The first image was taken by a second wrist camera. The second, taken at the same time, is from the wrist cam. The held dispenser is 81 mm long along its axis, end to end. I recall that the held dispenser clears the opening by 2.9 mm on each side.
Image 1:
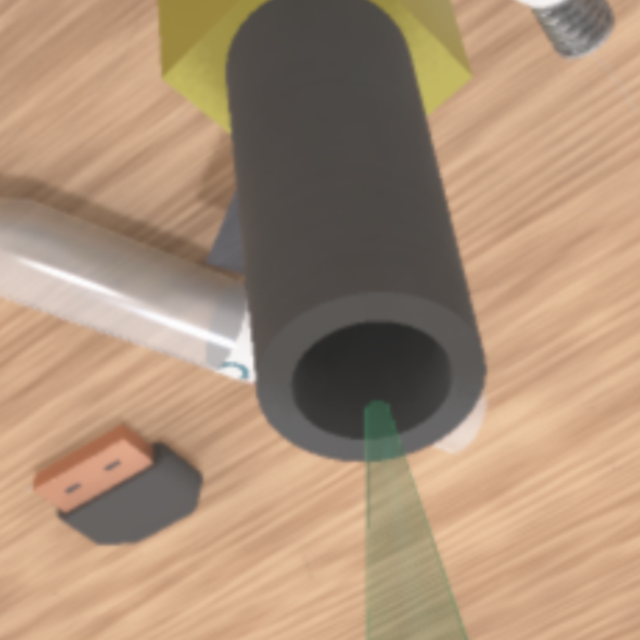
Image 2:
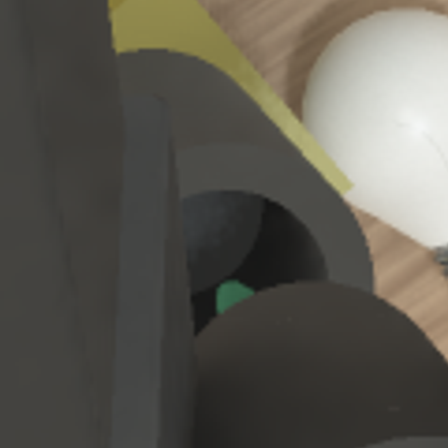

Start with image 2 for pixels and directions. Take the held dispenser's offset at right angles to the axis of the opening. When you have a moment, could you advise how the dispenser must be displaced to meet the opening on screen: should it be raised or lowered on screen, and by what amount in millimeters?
Lowered, 1.1 mm
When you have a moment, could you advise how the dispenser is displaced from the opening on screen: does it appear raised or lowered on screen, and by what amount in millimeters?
Raised, 1.1 mm
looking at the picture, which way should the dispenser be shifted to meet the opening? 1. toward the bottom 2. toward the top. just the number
1
